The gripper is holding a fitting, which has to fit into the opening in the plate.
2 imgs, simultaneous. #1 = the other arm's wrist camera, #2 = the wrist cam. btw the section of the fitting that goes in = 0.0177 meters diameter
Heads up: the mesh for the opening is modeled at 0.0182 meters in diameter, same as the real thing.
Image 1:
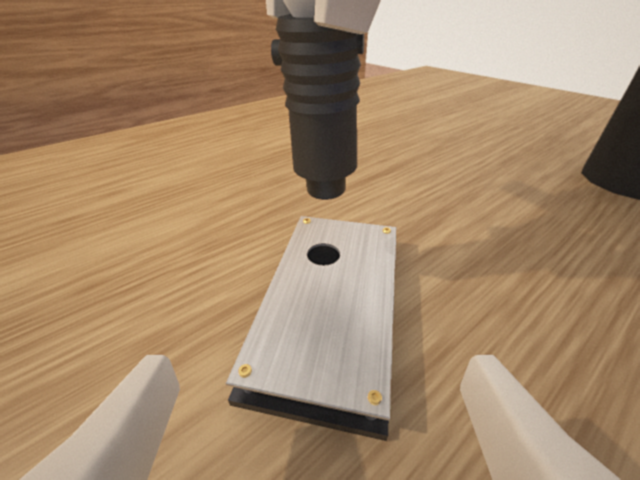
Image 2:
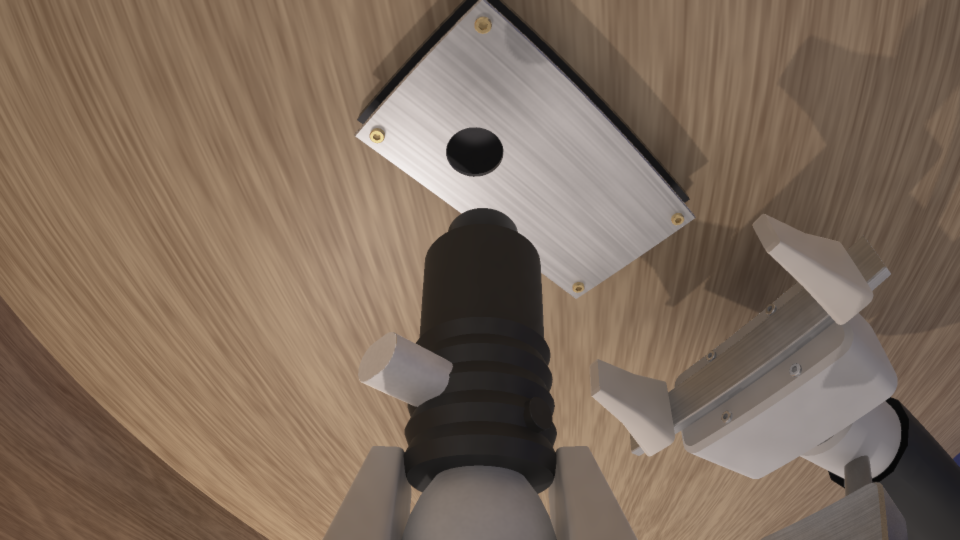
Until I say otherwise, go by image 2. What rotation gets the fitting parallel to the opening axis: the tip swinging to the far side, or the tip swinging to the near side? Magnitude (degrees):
3.0 degrees to the far side
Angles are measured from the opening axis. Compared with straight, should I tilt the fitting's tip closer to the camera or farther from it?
Farther from the camera.
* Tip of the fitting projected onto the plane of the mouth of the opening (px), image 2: [482, 153]
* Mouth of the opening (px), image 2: [474, 152]
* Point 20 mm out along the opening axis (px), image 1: [323, 223]
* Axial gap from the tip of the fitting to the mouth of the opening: 40 mm
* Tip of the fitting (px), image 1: [326, 189]
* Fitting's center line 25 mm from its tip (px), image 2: [482, 310]
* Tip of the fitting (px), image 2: [482, 233]
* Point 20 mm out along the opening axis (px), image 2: [474, 187]
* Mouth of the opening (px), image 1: [323, 253]
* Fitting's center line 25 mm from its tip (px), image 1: [323, 134]
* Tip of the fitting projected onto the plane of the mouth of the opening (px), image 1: [325, 256]
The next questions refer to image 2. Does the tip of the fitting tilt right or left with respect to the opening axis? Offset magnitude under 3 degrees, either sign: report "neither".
neither
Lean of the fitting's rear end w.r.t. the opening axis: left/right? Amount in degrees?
0.6 degrees left
